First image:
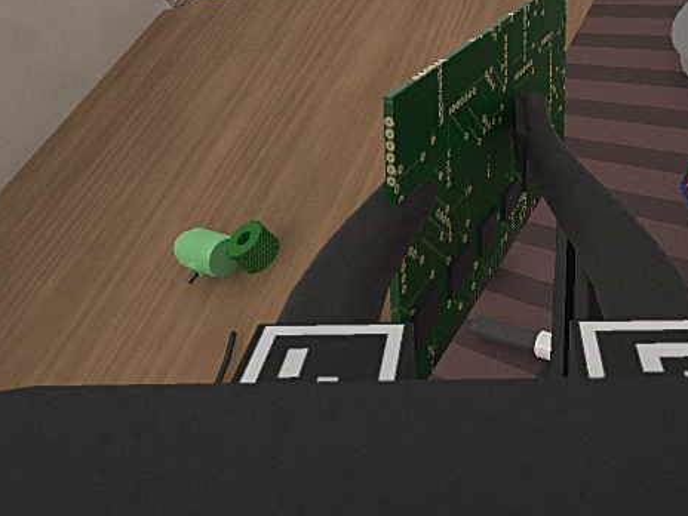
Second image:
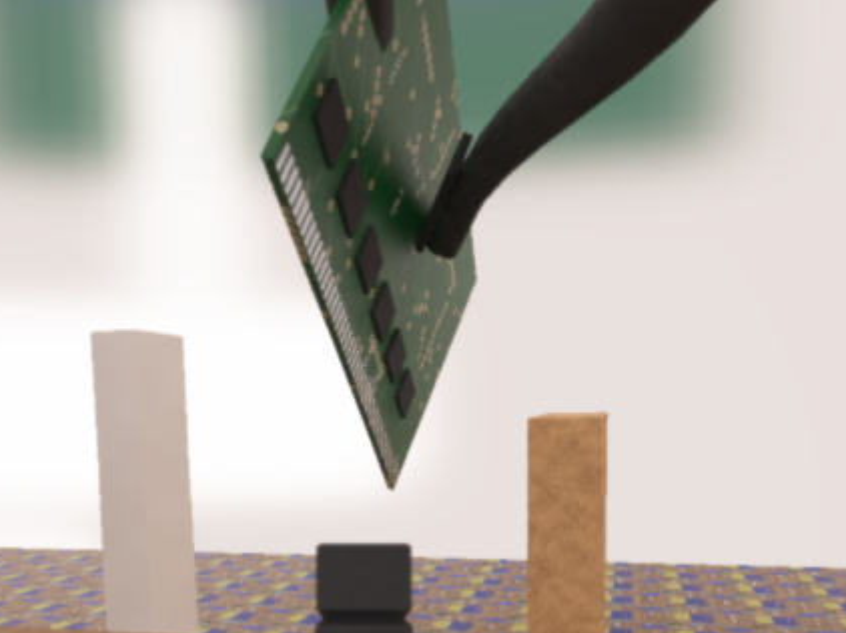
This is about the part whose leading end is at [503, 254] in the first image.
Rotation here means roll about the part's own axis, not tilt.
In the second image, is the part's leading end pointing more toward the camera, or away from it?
Toward

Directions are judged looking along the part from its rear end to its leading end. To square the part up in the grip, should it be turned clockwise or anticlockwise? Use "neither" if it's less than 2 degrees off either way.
Anticlockwise

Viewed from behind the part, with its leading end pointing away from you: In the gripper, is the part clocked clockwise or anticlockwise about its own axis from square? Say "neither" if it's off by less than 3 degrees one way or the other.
Clockwise

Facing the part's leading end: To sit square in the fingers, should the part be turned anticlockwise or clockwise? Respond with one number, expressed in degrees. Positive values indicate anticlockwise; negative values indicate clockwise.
-21.4
